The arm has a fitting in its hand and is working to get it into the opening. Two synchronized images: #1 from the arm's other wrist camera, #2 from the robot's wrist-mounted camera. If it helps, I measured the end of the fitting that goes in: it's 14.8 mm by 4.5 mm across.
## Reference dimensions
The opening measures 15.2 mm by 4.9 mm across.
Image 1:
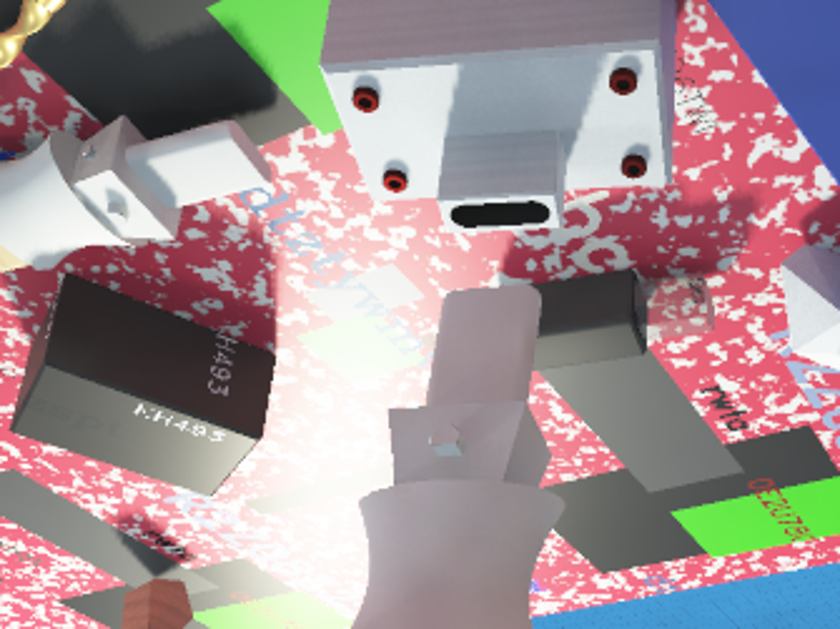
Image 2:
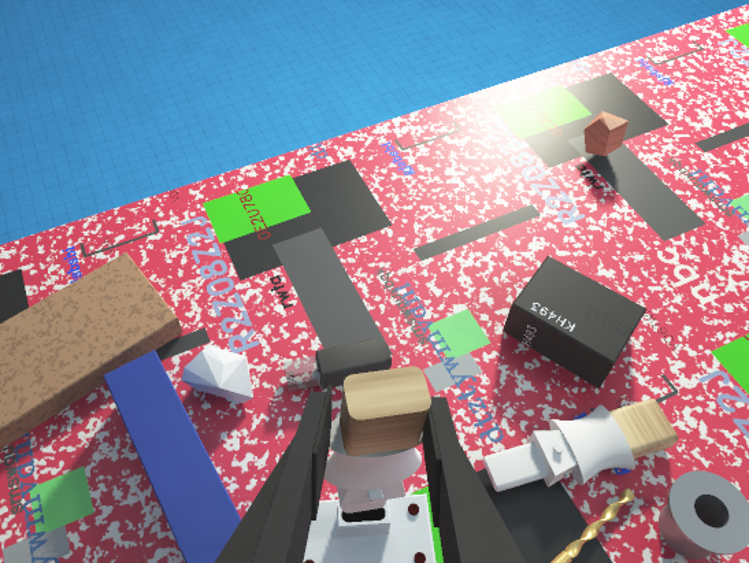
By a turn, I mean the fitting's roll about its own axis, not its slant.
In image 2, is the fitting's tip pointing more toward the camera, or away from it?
away

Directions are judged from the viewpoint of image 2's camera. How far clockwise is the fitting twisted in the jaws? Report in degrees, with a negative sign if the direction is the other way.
-13
